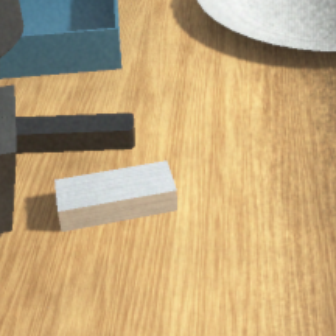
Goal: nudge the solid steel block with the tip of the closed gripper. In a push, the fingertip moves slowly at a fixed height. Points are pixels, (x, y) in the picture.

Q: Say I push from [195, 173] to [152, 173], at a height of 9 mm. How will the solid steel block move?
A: It slides, and turns counterclockwise by about 10° (seen from above).
